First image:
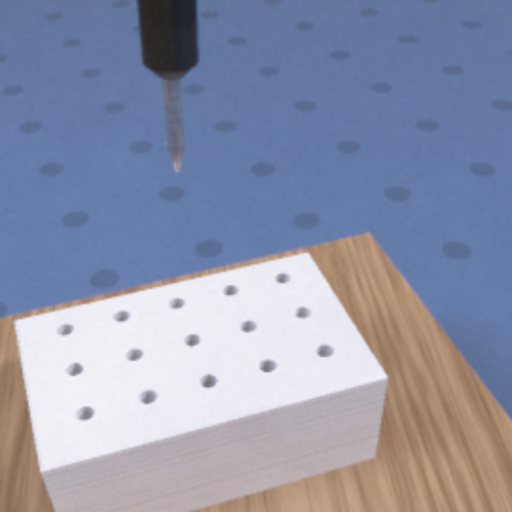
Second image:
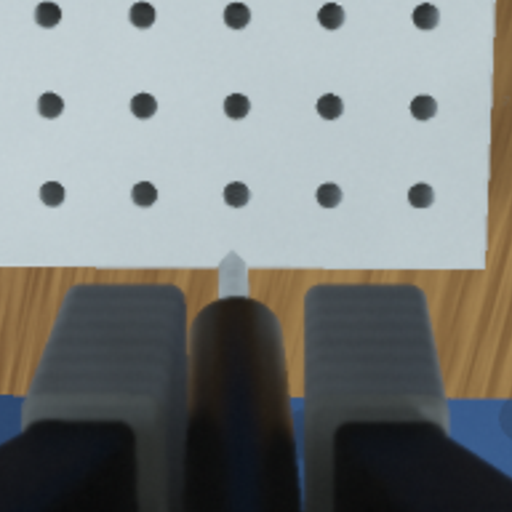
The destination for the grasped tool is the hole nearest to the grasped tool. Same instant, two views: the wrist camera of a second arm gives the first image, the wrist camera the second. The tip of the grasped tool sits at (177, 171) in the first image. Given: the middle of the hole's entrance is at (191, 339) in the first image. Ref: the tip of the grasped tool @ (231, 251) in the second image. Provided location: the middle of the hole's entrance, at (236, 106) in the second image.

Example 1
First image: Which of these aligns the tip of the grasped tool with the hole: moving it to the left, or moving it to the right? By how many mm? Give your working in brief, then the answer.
Tip at (177, 171), hole at (191, 339)
Gap along the axis ≈ 40.8 mm
Pushed straight in, it lands at (195, 345)
Its miss has a component of 3.6 px to the right
Scale that way ≈ 4.86 px/mm
Offset = 3.6 / 4.86 = 0.7 mm
Answer: Left, 0.7 mm
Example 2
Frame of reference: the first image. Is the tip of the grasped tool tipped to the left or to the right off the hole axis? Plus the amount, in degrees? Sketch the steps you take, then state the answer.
Tip at (177, 171)
20 mm back along its center line: (170, 52)
If it were straight, that would be at (164, 52)
The difference has a component of 5.5 px to the right
At about 6.82 px/mm, that's 5.5 / 6.82 = 0.8 mm
Its rear end leans asin(0.8 / 20) = 2° that way, so its tip points to the left
Answer: Left, 2°
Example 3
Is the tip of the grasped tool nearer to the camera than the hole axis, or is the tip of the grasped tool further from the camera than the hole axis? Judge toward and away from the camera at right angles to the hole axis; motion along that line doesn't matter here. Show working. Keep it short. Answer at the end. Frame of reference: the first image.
The first image: tip at (177, 171), hole at (191, 339)
The second image: tip at (231, 251), hole at (236, 106)
Let g be the gap along the axis, d the offset away from the first image's camera, and s the offset to the right in the first image
s ≈ 0.7 mm
In the first image it looks 28.0 mm out along the axis: 0.72 g + 0.69 d = 28.0
In the second image it looks 14.6 mm out along the axis: 0.31 g - 0.94 d + 0.13 s = 14.6
Solving: g = 40.8 mm, d = -2.0 mm
Answer: Nearer
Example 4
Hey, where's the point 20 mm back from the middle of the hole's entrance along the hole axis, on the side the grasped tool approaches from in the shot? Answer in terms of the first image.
(183, 263)
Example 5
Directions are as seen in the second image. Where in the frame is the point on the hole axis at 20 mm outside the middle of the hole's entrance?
(233, 160)
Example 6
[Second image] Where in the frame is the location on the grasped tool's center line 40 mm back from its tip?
(241, 481)
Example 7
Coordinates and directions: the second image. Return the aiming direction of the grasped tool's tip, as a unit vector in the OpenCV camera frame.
[-0.04, -0.19, 0.98]
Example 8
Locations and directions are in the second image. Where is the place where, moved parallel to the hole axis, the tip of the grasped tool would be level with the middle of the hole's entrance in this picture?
(239, 121)
